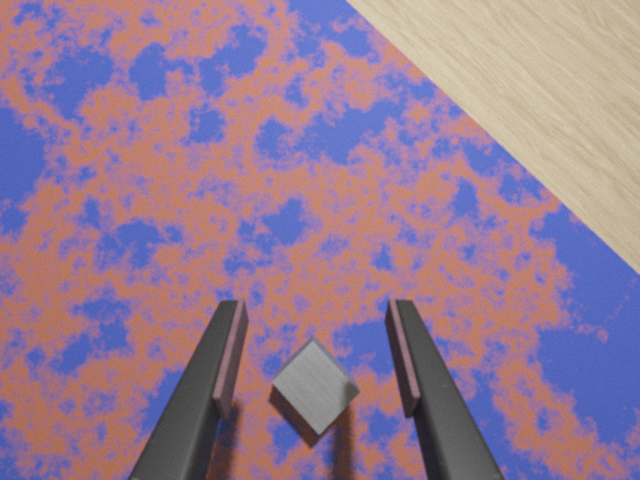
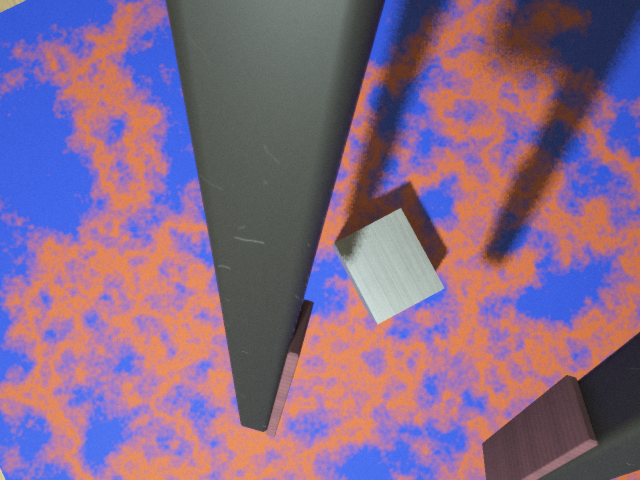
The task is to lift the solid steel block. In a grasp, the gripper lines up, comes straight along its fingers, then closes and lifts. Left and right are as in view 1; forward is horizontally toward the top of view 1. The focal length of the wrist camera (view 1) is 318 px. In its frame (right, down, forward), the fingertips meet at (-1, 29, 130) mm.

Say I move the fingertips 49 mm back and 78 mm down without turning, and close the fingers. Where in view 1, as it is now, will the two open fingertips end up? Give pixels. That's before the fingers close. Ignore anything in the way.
(270, 381) and (361, 380)

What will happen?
It's held firmly, and lifts cleanly.

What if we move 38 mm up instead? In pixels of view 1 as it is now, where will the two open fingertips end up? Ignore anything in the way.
(218, 318) and (414, 318)

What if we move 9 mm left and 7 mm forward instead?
(225, 292) and (363, 291)

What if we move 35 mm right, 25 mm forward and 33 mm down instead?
(329, 257) and (437, 257)

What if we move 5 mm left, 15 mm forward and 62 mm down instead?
(261, 277) and (354, 277)
